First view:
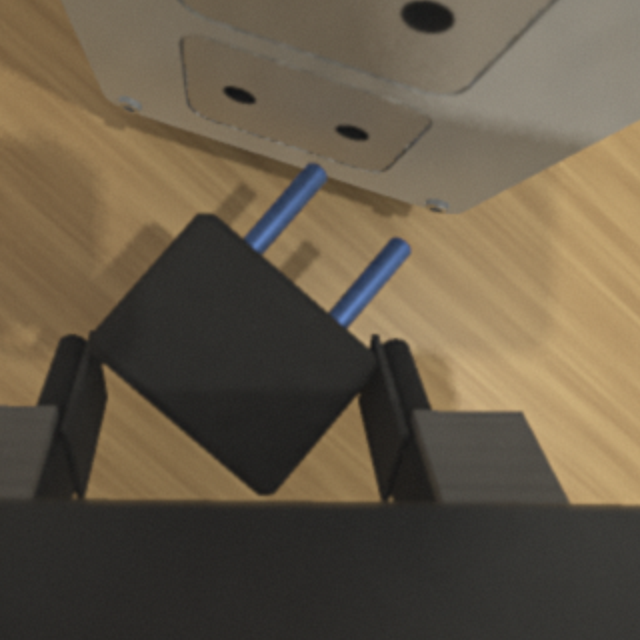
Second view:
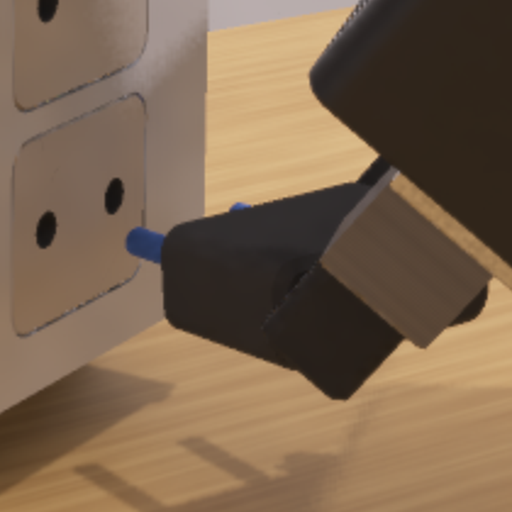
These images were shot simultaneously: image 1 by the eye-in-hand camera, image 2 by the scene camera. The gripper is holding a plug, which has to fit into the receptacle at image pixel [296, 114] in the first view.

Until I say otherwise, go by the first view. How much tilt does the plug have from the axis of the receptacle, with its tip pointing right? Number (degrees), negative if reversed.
23

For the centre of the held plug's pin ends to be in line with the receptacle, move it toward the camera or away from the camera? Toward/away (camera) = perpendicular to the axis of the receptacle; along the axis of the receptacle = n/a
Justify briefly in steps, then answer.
The first view: tip at (361, 207), receptacle at (296, 114)
The second view: tip at (186, 228), receptacle at (80, 212)
Let g be the gap along the axis, d the offset away from the first view's camera, and s the offset to the right in the first view
s ≈ 14.8 mm
In the first view it looks 10.6 mm out along the axis: 0.93 g + 0.37 d - 0.03 s = 10.6
In the second view it looks -0.9 mm across the axis (down is positive): 0.89 d - 0.45 s = -0.9
Solving: g = 9.3 mm, d = 6.5 mm
Answer: Toward

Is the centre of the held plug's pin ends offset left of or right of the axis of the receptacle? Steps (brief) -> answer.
Tip at (361, 207), receptacle at (296, 114)
Gap along the axis ≈ 9.3 mm
Pushed straight in, it lands at (378, 154)
Its miss has a component of 90.2 px right
Scale that way ≈ 6.07 px/mm
Offset = 90.2 / 6.07 = 14.9 mm
Answer: Right

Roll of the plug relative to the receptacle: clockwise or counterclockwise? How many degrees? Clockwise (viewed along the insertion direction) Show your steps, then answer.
Across its tip, its midline runs from (309, 162) to (411, 252)
Matched to the receptacle, that would run from (310, 161) to (411, 252)
So it's rolled about 0°
Answer: 0°

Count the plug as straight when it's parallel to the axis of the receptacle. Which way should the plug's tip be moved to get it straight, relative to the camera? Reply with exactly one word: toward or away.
toward

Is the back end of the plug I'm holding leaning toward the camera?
Yes.

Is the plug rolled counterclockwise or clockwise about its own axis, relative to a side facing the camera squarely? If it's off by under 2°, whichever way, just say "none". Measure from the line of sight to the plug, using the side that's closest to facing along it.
none
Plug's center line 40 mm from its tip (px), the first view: (207, 385)
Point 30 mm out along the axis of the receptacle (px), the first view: (240, 294)
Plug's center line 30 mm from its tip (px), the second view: (309, 267)
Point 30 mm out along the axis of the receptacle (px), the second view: (257, 249)
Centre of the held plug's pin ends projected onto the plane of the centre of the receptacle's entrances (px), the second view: (133, 217)
